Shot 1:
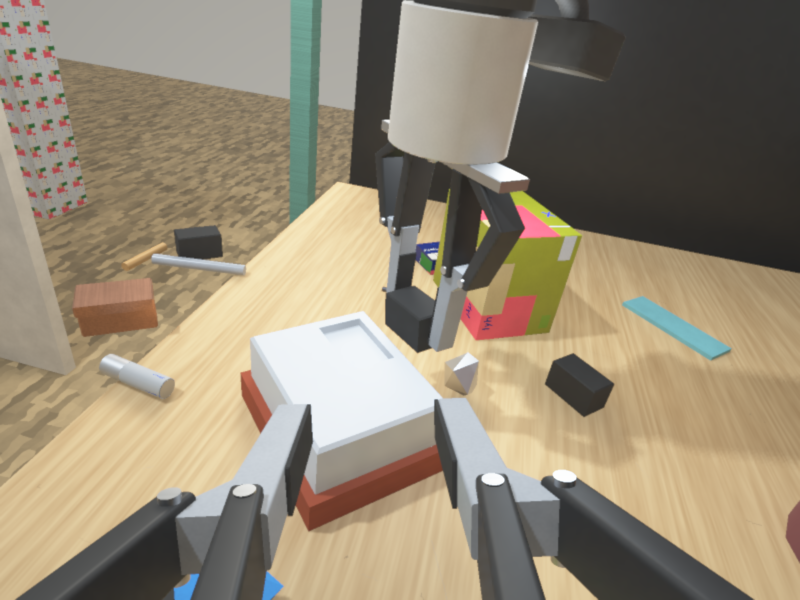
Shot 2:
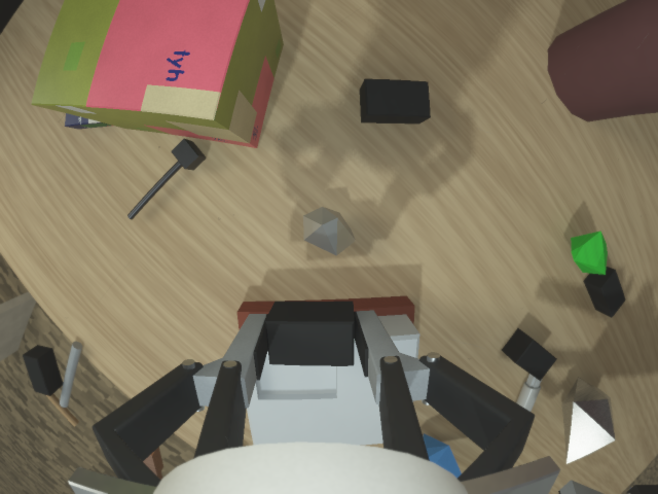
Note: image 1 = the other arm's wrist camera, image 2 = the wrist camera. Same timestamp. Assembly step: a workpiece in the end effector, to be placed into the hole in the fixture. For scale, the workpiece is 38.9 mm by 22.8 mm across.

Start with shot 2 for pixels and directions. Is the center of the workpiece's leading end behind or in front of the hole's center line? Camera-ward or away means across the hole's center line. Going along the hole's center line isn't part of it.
In front
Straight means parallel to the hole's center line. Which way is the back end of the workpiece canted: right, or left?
It's canted left.
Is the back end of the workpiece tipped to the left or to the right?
left
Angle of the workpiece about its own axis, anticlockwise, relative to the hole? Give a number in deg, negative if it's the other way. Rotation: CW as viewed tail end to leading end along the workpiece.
0
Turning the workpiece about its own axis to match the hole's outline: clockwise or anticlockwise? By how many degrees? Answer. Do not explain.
0°
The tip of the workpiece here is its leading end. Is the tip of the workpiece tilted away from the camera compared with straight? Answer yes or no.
no
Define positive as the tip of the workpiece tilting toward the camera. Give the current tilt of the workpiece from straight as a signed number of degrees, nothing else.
3
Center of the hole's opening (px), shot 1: (355, 342)
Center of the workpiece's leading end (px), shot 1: (415, 334)
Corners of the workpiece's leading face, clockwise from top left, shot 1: (386, 325), (412, 317), (445, 343), (417, 353)
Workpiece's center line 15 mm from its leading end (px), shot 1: (416, 314)
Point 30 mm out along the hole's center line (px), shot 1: (359, 302)
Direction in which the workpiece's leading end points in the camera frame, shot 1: [-0.03, 0.87, 0.48]
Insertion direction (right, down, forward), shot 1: [-0.12, 0.84, 0.53]
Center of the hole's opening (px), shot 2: (295, 378)
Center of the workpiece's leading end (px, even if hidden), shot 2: (314, 321)
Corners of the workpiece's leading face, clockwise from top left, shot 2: (277, 302), (351, 302), (351, 339), (280, 338)
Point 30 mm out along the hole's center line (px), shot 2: (292, 410)
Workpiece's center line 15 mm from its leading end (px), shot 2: (311, 335)
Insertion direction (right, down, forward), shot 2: [-0.04, -0.18, 0.98]
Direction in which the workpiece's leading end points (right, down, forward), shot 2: [0.05, -0.23, 0.97]
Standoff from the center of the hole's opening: 4.1 mm
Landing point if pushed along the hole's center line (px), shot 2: (314, 318)
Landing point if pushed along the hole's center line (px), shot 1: (414, 339)
